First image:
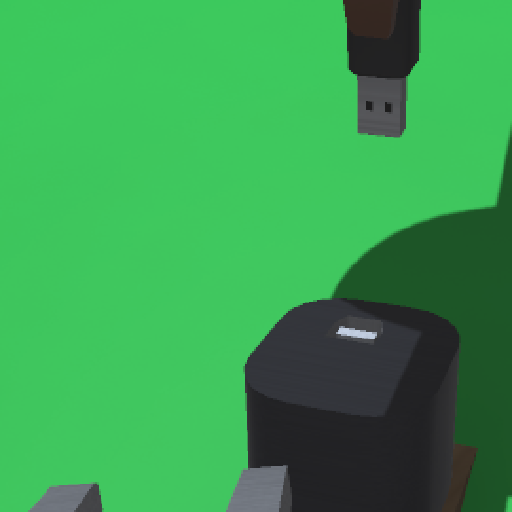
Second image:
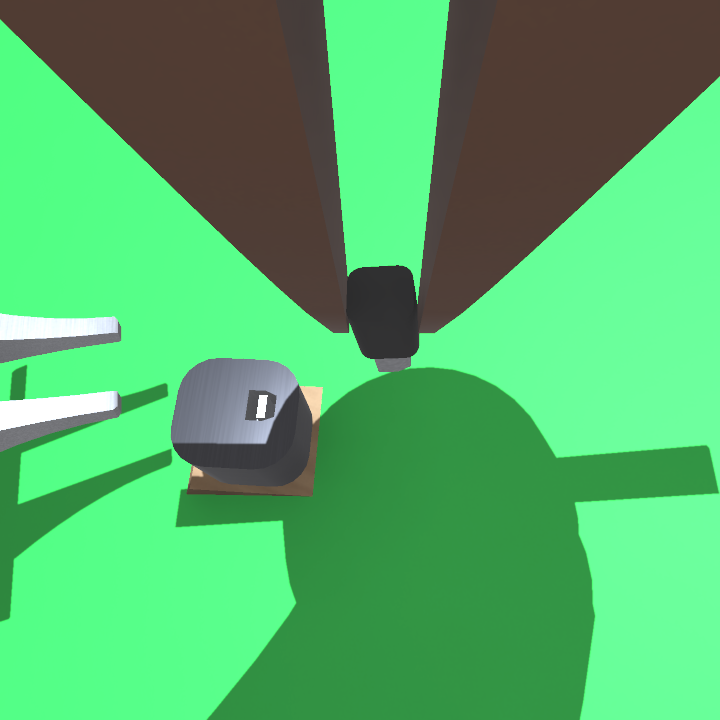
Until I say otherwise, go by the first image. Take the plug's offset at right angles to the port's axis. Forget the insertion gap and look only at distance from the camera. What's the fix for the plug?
Move it toward the camera.

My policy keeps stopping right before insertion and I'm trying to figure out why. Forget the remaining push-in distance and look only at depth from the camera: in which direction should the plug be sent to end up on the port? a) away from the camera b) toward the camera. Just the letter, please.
b

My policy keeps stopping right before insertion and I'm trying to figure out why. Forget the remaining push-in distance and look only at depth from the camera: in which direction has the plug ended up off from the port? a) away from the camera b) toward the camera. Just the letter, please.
a

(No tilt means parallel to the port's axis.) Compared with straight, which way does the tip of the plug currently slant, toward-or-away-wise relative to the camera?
Away from the camera

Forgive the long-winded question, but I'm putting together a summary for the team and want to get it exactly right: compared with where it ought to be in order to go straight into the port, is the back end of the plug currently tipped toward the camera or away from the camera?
Toward

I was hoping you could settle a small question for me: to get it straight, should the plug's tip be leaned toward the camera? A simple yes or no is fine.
Yes

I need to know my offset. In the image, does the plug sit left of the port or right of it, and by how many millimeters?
Right of it, 4.1 mm

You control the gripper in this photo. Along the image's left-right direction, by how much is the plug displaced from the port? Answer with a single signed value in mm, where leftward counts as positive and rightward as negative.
-4.1 mm

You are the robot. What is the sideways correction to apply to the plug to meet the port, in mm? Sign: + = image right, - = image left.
-4.1 mm
